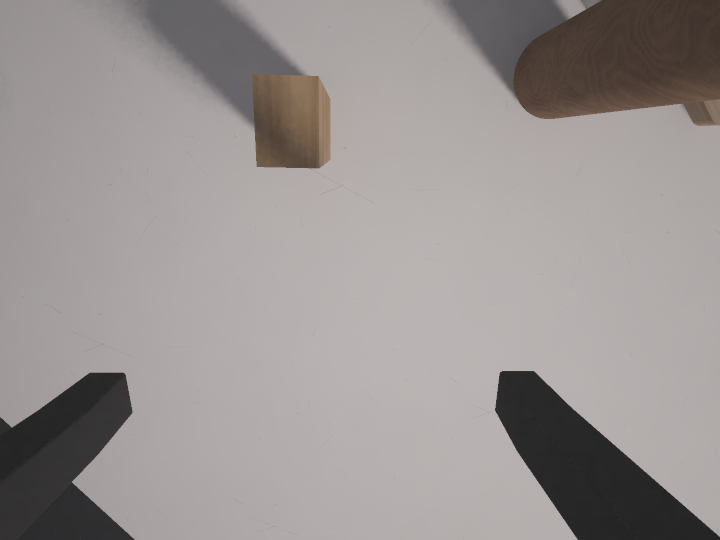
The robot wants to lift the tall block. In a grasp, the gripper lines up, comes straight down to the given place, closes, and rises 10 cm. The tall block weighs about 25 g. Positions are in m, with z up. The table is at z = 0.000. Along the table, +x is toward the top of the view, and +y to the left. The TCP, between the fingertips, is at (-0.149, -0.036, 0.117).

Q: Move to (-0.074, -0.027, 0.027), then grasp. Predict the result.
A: It's held firmly, and lifts cleanly.

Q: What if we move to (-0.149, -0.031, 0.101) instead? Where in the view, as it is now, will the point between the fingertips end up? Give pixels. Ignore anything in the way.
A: (303, 361)

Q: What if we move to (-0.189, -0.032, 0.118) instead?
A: (305, 511)

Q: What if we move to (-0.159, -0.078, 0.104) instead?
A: (457, 394)

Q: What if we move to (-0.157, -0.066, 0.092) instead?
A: (412, 368)

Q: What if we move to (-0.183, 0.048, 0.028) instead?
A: (164, 347)

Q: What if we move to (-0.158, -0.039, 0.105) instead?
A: (330, 394)

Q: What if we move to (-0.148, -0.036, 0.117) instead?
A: (314, 388)

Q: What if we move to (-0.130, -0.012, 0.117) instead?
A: (216, 328)
